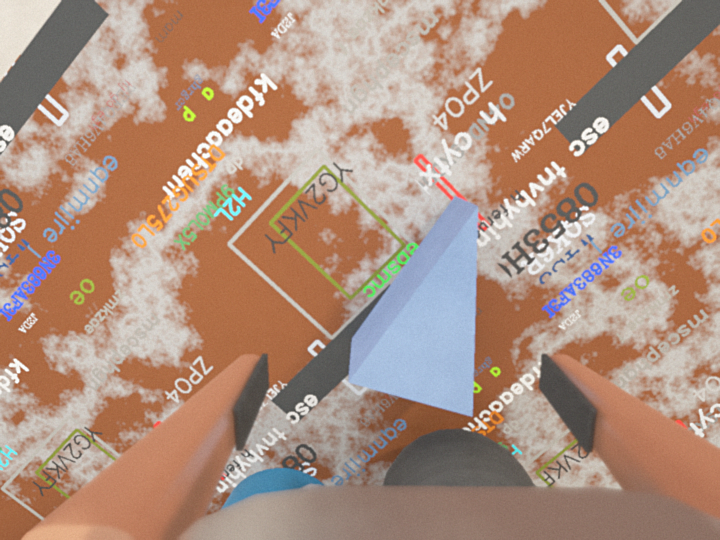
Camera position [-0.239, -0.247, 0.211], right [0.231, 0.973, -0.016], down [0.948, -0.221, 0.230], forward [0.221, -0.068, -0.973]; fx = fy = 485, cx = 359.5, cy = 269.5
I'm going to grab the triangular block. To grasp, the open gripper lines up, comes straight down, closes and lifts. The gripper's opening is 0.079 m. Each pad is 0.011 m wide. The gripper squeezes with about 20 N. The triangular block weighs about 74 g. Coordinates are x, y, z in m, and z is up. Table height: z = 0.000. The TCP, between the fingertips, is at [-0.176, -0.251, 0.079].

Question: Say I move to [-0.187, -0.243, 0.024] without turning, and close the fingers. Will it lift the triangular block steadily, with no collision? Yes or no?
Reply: Yes

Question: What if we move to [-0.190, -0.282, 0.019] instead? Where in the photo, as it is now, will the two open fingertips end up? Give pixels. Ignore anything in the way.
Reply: [217, 293] and [408, 293]

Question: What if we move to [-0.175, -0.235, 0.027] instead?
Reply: [333, 309] and [533, 309]
